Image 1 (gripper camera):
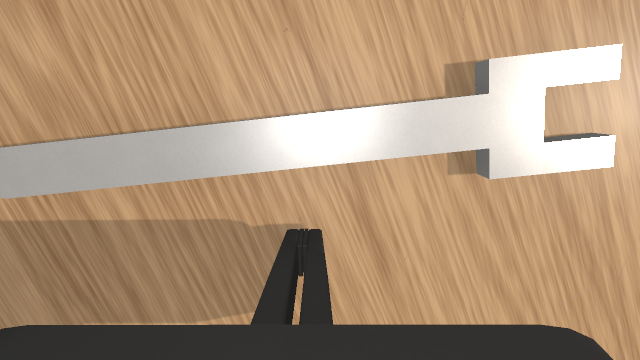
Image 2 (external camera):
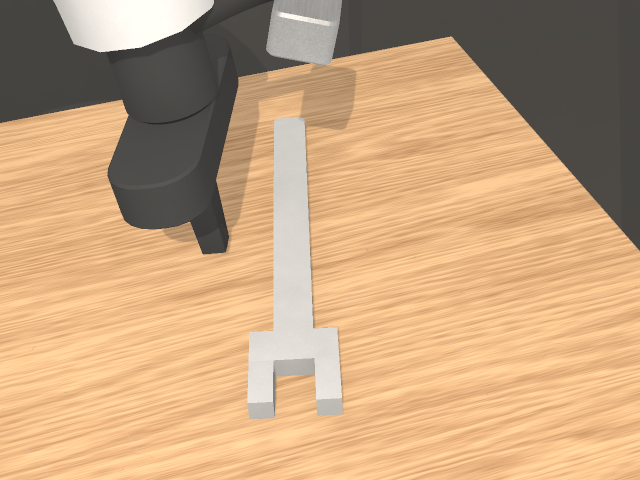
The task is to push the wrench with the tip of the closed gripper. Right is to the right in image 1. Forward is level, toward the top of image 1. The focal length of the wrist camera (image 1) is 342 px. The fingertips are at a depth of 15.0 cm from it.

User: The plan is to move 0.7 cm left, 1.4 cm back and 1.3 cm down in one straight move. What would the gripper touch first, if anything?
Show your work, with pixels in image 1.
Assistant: Path of the gripper's tip: [304, 242] to [293, 258]
Height above the table: 0.7 cm to -0.6 cm
After 1.0 cm, a finger hits the table at [296, 264].
Answer: The table

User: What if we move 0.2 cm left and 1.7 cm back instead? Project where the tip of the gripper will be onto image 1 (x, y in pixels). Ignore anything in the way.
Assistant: [301, 278]

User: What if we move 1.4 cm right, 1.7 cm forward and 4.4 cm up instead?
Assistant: [341, 248]
